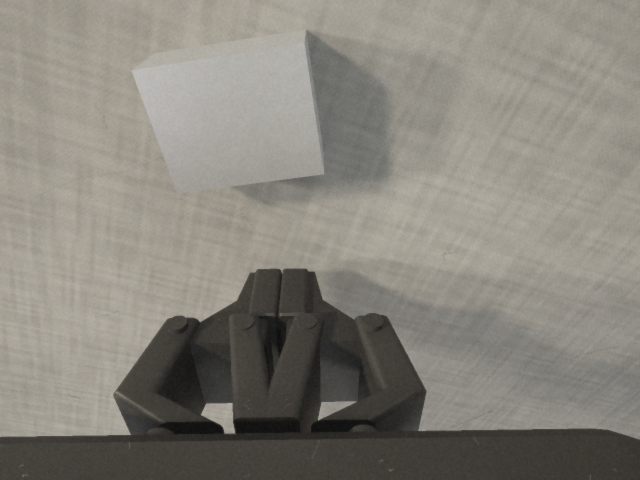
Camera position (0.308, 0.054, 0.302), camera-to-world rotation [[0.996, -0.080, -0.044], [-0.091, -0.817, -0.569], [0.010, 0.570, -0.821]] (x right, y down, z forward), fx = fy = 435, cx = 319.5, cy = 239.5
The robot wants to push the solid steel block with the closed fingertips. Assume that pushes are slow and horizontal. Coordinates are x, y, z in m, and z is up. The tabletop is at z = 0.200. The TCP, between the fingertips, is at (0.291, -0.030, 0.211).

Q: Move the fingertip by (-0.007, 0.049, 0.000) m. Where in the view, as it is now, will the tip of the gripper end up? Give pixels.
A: (225, 142)

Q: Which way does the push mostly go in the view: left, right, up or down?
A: up

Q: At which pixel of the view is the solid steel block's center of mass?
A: (239, 113)

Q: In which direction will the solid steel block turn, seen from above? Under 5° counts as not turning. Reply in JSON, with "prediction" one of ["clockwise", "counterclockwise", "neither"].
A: {"prediction": "clockwise"}

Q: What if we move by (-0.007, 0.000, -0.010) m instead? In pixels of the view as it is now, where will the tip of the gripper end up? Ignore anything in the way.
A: (264, 281)

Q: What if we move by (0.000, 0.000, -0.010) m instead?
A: (286, 279)

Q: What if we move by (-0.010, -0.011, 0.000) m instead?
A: (256, 331)
